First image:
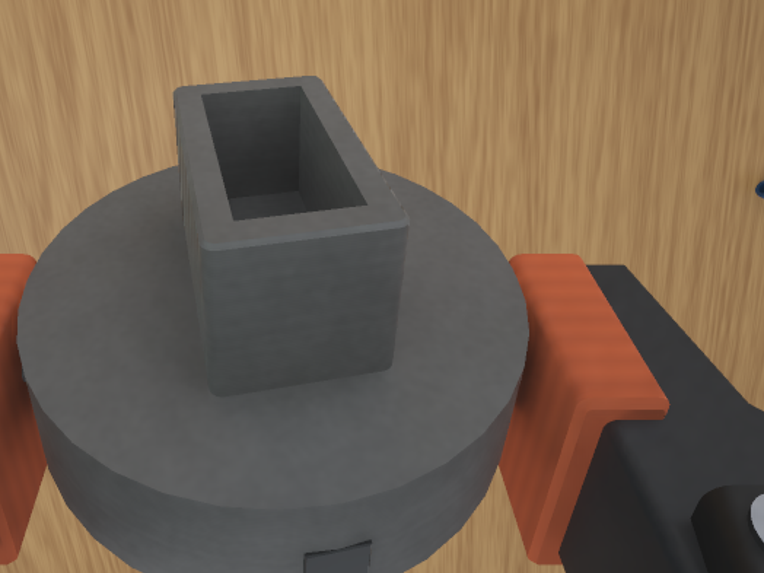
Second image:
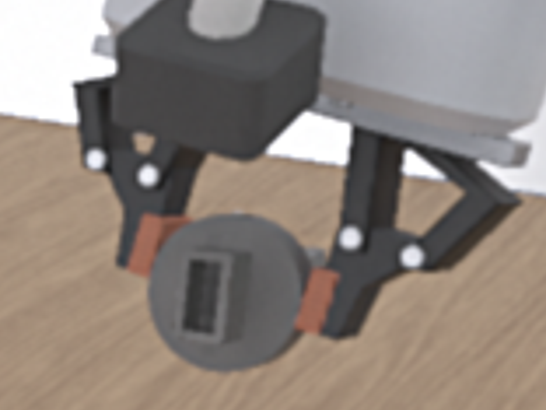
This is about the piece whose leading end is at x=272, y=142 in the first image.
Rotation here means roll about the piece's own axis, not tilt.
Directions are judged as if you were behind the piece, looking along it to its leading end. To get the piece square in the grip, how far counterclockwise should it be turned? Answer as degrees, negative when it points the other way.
11.4
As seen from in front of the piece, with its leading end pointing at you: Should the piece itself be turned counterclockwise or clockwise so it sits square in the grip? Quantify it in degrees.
clockwise, 11.4°
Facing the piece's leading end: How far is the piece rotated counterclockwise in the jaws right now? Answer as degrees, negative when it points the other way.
11.4
